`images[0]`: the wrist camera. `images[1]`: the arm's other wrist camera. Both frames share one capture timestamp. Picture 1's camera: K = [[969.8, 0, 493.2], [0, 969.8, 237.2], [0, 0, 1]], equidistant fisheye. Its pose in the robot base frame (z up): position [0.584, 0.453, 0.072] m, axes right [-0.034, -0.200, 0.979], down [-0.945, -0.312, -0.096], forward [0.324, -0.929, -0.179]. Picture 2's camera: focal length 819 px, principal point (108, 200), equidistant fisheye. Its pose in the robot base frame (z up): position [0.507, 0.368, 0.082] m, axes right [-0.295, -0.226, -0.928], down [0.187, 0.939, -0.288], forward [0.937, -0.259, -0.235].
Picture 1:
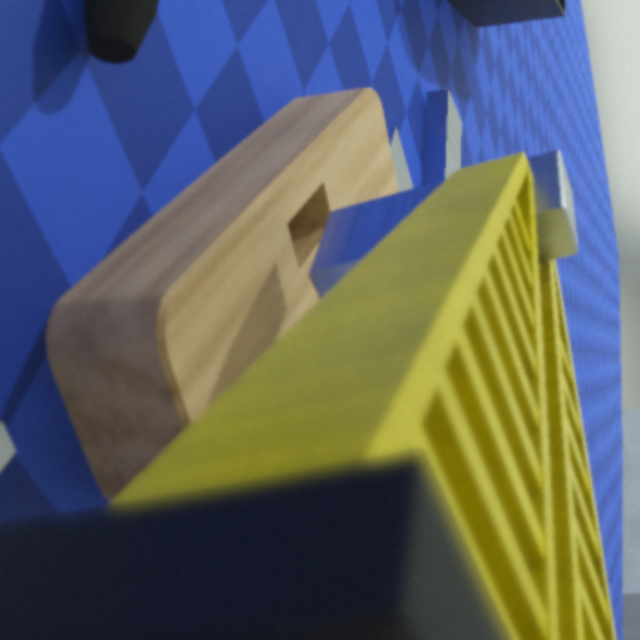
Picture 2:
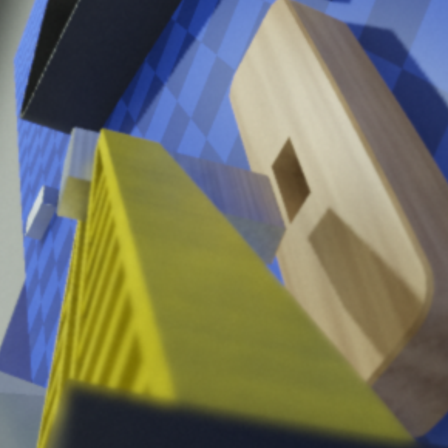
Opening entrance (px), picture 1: (311, 223)
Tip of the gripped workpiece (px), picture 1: (327, 261)
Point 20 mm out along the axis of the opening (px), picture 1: (431, 210)
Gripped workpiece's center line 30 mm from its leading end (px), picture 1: (530, 208)
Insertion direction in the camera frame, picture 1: [-0.98, 0.10, 0.18]
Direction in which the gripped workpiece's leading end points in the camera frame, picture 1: [-0.96, 0.24, 0.15]
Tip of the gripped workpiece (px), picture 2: (271, 218)
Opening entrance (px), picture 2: (289, 178)
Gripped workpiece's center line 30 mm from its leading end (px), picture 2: (98, 176)
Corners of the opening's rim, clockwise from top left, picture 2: (289, 135), (311, 192), (290, 224), (271, 166)
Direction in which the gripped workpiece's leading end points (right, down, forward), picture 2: [0.97, 0.23, 0.10]
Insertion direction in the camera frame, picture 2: [0.93, 0.29, 0.23]
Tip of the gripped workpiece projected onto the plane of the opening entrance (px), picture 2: (309, 231)
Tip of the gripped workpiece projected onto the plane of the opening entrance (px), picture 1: (279, 265)
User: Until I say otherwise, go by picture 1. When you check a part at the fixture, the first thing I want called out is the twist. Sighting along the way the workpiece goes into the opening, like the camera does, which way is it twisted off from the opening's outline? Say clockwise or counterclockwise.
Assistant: counterclockwise
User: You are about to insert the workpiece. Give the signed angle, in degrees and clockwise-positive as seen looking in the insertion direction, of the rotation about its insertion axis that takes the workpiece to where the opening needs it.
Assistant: +6°
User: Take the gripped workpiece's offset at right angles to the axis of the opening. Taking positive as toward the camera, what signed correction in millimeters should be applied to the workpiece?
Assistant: -15 mm
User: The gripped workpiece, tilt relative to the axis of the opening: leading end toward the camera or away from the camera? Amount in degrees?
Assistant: Toward, 1 degree
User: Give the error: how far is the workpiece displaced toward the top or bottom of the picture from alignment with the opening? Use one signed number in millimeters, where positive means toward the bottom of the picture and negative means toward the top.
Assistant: +6 mm
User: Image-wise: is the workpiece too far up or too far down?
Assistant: Too far down
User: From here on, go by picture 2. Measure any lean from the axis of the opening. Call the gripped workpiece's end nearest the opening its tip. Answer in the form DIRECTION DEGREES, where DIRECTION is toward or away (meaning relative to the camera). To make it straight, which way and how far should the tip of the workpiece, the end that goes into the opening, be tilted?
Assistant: away 8
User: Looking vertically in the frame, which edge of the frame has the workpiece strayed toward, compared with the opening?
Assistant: The bottom edge
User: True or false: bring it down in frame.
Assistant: False
